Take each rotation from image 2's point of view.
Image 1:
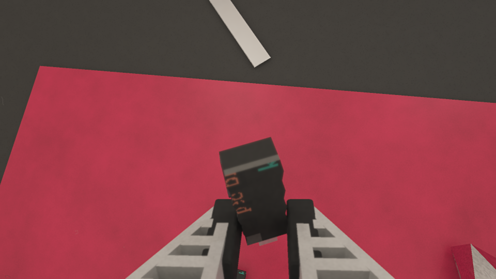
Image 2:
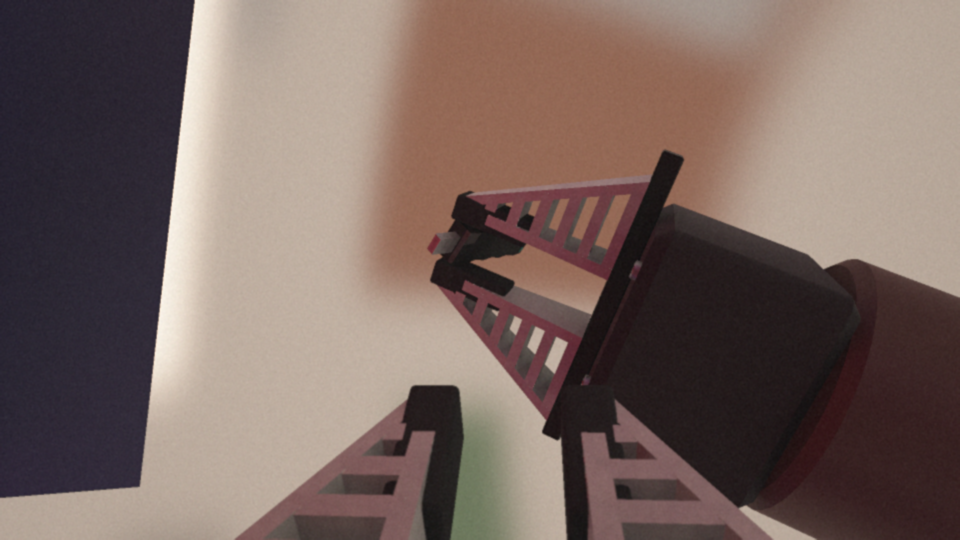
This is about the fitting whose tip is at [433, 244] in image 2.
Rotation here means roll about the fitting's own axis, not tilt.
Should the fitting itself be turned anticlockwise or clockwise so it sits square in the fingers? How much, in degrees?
anticlockwise, 17 deg
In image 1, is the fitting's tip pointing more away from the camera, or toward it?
away
